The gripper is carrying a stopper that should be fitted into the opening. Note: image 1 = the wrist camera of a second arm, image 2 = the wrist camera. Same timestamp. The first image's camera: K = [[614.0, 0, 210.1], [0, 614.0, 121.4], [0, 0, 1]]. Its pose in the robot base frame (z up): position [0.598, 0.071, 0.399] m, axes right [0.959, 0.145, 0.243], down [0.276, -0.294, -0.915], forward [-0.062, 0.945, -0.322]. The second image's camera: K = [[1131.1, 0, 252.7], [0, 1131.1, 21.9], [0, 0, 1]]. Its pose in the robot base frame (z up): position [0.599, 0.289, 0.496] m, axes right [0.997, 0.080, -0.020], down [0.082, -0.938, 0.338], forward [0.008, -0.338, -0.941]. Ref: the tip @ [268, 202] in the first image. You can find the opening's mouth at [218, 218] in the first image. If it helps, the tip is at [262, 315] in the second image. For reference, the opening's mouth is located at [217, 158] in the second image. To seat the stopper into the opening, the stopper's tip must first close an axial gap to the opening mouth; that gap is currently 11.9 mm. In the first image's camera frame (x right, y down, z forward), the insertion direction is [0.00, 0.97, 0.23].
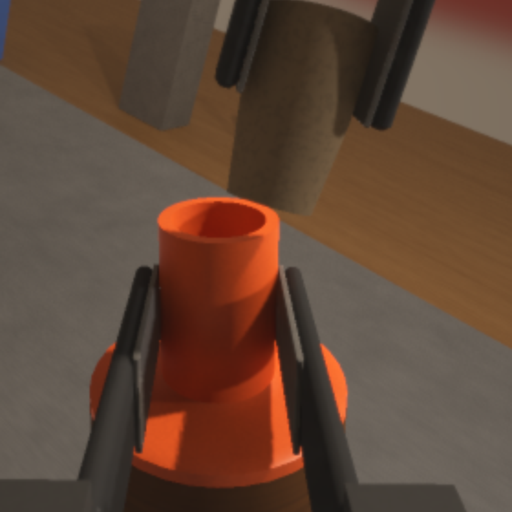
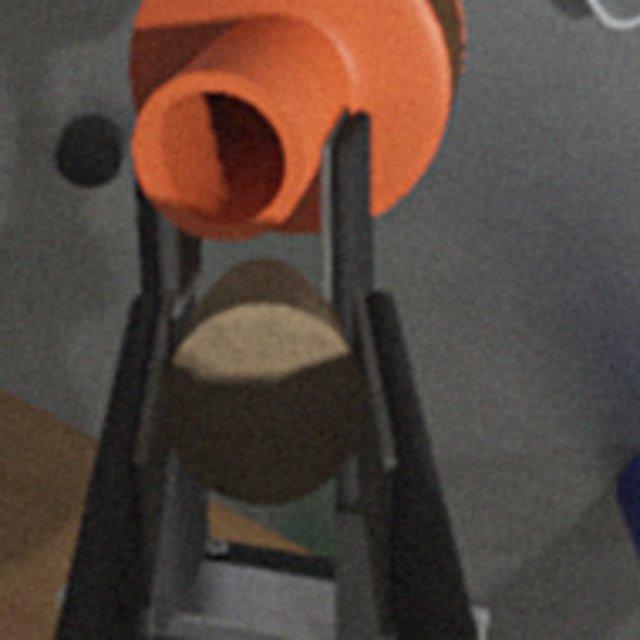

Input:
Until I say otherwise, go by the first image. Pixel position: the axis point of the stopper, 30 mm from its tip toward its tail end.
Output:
[307, 62]

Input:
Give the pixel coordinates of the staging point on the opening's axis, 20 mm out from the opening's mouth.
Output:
[218, 138]

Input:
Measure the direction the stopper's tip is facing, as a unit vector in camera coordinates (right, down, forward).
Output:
[-0.26, 0.96, 0.00]

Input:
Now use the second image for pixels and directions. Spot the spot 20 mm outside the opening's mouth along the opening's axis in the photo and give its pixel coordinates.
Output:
[176, 206]

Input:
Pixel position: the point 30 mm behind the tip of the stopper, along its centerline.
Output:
[263, 378]

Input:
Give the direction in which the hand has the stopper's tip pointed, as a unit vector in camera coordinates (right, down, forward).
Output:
[0.01, -0.01, 1.00]

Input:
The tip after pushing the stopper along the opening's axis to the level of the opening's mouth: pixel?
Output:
[281, 281]

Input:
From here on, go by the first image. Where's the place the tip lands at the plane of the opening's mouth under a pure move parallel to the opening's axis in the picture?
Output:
[267, 255]

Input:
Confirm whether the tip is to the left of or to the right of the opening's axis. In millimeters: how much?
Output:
right, 11.2 mm

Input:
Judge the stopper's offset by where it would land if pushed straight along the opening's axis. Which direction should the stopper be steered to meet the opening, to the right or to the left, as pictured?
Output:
It should be steered to the left.

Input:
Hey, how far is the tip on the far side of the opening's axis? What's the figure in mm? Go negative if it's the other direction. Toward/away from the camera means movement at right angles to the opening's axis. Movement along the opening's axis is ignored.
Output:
-20.3

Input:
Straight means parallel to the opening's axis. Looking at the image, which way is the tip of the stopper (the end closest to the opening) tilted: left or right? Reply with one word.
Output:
left

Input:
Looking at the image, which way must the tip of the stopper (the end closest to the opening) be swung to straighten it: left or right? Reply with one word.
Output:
right

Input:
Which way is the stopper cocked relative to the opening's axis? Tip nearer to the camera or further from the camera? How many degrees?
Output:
nearer, 14 degrees

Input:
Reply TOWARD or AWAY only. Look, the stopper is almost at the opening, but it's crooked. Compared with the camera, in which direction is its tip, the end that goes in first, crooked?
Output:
TOWARD
